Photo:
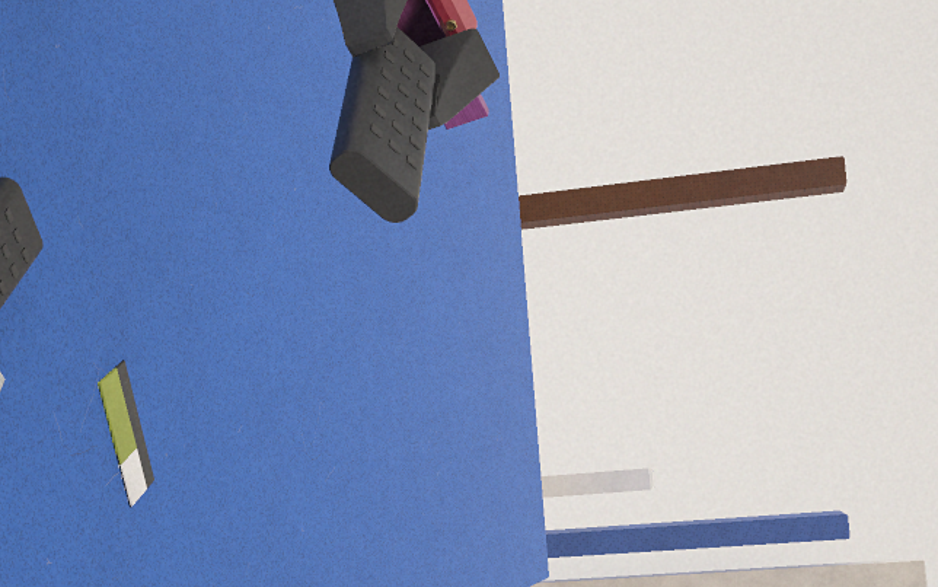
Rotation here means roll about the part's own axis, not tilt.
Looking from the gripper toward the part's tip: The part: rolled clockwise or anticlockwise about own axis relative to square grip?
Clockwise
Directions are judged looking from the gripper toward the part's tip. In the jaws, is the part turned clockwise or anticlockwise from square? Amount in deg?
19.8° clockwise
